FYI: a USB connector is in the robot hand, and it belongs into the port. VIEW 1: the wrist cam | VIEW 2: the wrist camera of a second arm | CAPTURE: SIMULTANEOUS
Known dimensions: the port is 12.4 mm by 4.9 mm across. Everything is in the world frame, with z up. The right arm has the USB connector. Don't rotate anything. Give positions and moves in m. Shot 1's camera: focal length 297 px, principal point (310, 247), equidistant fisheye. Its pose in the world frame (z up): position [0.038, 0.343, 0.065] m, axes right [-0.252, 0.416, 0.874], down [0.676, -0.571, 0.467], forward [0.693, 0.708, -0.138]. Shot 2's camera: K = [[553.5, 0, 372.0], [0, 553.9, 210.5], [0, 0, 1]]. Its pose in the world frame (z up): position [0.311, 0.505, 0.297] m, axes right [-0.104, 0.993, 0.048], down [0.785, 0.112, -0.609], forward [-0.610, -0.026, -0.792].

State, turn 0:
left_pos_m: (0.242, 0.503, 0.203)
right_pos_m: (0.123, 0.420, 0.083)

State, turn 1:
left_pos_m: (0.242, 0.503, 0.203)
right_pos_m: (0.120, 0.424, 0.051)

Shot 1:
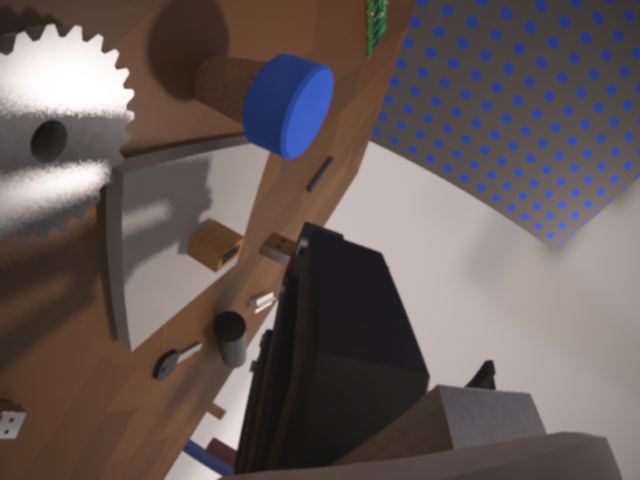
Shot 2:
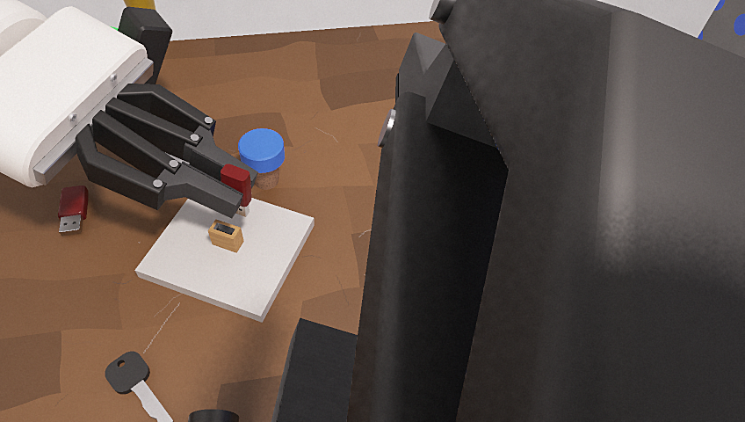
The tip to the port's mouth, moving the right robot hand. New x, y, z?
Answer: (0.127, 0.415, 0.041)
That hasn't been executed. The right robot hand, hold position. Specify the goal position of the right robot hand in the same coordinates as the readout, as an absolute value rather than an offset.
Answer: (0.120, 0.424, 0.051)
